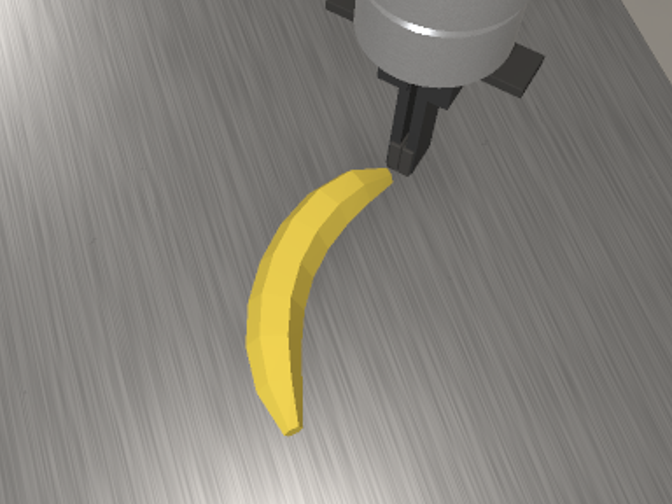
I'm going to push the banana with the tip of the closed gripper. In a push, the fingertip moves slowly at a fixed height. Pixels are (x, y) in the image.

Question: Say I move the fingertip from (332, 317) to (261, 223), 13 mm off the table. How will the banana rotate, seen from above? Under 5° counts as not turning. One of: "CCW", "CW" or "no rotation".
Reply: CW
